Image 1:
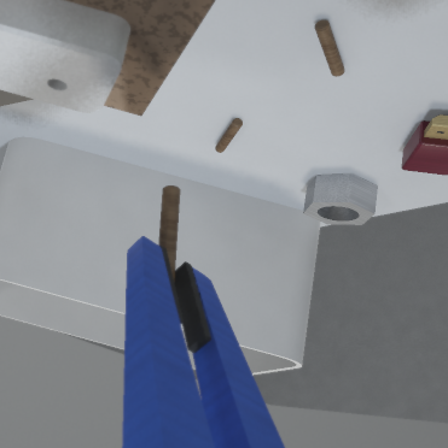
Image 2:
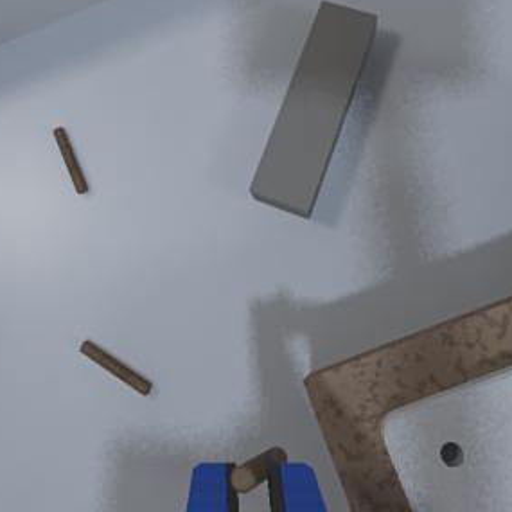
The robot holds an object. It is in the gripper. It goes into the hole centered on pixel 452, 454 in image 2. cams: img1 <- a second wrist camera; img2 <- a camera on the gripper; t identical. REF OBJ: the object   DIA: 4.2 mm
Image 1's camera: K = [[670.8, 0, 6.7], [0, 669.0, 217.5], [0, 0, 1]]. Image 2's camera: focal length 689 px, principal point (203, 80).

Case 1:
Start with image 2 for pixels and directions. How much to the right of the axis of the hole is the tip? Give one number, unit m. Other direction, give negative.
-0.0354
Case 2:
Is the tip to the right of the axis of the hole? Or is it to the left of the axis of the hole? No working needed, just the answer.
left
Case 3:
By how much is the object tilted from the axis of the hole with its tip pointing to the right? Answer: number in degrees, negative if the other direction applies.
9
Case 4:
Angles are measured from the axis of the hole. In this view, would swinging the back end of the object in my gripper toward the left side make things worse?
Yes
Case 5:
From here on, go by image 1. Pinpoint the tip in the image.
(171, 187)
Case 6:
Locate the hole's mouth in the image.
(56, 85)
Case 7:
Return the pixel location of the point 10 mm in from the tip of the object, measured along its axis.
(168, 227)
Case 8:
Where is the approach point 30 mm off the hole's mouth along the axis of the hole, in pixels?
(24, 205)
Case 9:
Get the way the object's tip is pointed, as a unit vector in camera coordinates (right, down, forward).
[0.12, -0.96, 0.24]
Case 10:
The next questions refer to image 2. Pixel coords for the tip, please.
(277, 457)
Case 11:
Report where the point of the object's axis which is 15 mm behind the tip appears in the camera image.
(259, 469)
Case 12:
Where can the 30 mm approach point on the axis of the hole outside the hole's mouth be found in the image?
(480, 480)
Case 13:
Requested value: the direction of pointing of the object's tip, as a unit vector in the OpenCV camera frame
[0.32, 0.35, 0.88]
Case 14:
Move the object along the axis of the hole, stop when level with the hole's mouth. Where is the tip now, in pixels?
(281, 449)
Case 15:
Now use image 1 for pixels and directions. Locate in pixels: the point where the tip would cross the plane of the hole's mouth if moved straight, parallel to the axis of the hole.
(180, 144)
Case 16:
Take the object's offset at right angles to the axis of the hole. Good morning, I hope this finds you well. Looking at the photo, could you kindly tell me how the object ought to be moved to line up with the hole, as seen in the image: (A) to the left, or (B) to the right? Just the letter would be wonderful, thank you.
A
